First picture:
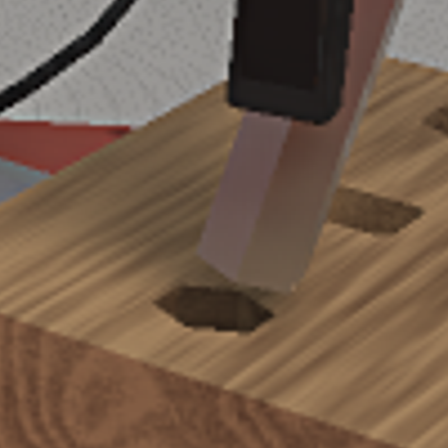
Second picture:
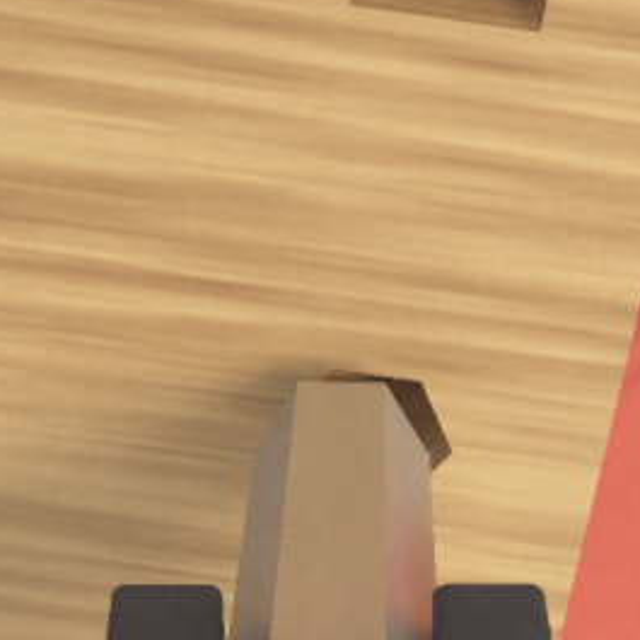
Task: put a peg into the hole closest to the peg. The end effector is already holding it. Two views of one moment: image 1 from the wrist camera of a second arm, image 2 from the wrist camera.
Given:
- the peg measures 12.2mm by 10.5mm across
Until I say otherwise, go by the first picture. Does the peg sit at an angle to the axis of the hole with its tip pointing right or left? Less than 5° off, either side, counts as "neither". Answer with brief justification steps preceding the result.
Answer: Tip at (250, 265)
10 mm back along its center line: (278, 184)
If it were straight, that would be at (259, 179)
The difference has a component of 19.7 px right
At about 9.85 px/mm, that's 19.7 / 9.85 = 2.0 mm
Its tail end leans asin(2.0 / 10) = 12° that way, so its tip points left
Final answer: Left

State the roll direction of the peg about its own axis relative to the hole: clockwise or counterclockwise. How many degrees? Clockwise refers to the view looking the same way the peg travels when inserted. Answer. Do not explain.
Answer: Counterclockwise, 10°

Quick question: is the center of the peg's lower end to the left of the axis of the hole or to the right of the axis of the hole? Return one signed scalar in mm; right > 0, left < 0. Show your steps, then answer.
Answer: Tip at (250, 265), hole at (213, 308)
Gap along the axis ≈ 5.3 mm
Pushed straight in, it lands at (245, 309)
Its miss has a component of 31.4 px right
Scale that way ≈ 9.69 px/mm
Offset = 31.4 / 9.69 = 3.2 mm
Final answer: 3.2
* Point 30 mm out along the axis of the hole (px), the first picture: (241, 48)
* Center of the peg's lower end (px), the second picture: (342, 454)
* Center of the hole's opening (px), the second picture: (363, 440)
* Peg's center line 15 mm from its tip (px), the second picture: (336, 574)
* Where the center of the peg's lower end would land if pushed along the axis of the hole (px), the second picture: (340, 406)

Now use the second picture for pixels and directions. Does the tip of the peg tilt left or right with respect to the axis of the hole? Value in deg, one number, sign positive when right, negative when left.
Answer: 2

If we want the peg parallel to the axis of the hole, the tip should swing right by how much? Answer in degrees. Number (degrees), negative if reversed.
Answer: -2

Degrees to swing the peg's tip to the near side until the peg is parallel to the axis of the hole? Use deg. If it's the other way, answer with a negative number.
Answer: 11

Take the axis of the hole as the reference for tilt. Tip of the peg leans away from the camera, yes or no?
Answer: Yes
